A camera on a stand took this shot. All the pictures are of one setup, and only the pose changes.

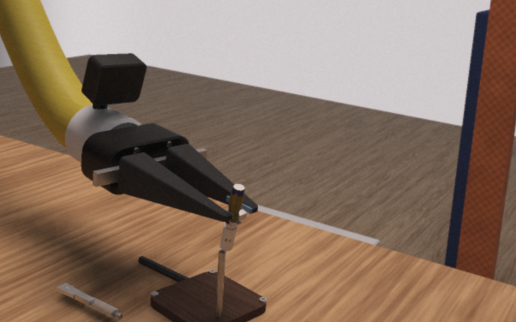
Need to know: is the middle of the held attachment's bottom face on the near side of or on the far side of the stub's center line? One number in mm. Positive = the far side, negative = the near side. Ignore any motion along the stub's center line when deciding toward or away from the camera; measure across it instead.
0
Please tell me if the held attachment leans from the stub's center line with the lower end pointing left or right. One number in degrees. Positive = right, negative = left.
-7
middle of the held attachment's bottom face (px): (226, 246)
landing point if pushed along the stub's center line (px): (225, 250)

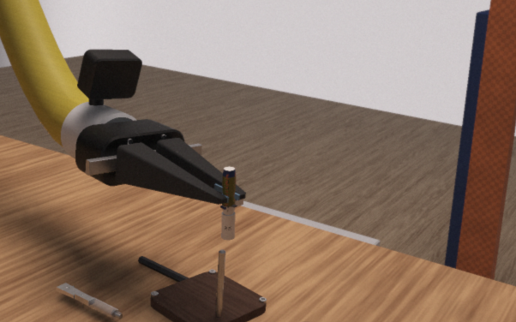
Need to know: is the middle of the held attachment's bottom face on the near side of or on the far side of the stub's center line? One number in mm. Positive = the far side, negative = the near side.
-3
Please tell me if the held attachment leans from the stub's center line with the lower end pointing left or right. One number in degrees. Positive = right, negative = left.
2
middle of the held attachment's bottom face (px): (228, 237)
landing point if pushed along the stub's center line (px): (227, 252)

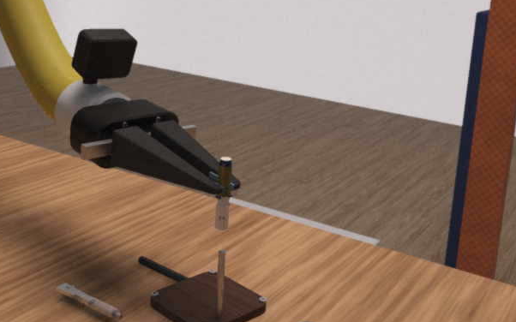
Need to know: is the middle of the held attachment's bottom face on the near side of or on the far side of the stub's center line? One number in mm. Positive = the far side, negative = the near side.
2
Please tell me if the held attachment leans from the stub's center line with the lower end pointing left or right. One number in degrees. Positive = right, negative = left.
0
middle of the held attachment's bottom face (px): (221, 227)
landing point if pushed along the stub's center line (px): (220, 249)

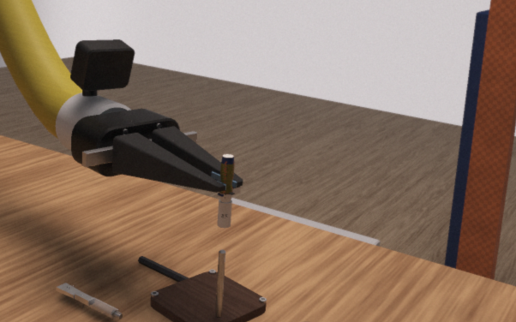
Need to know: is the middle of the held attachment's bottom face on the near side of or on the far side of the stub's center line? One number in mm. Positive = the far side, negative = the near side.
0
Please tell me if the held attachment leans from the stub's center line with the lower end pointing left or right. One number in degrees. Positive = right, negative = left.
0
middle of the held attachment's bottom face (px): (223, 225)
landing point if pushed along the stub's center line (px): (222, 250)

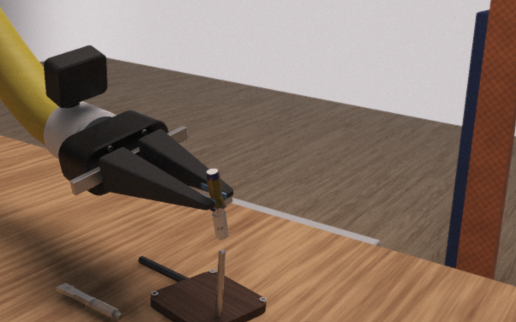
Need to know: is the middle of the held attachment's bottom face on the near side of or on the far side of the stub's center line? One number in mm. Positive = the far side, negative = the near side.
-8
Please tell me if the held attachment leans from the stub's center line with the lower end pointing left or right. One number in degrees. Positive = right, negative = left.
11
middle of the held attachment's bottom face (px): (222, 235)
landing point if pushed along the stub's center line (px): (221, 255)

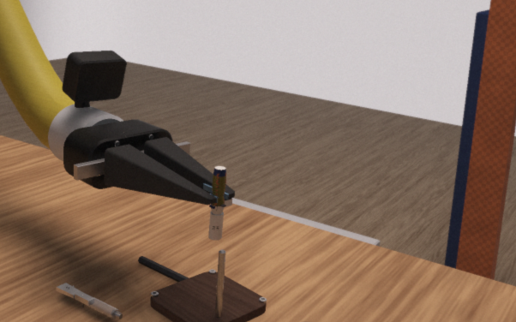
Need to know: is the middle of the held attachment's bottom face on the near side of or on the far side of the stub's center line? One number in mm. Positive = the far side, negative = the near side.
-4
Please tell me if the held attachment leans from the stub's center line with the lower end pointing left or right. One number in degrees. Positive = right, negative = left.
-1
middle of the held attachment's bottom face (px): (215, 237)
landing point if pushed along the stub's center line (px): (214, 252)

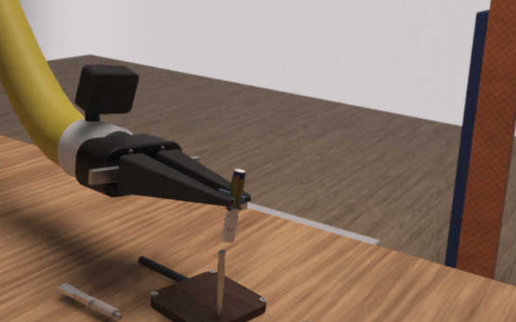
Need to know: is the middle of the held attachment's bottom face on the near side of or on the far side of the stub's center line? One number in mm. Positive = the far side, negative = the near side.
1
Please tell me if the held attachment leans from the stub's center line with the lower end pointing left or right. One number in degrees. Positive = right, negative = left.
-6
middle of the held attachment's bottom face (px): (227, 240)
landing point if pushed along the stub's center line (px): (227, 250)

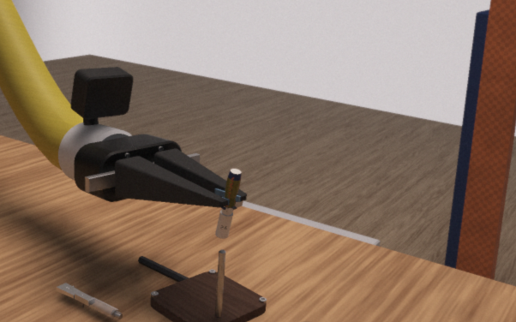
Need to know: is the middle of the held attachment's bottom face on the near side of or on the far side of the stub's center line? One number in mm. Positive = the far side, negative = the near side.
1
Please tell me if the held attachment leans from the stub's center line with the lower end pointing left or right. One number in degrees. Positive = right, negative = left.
-8
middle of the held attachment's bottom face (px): (221, 235)
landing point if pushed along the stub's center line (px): (220, 249)
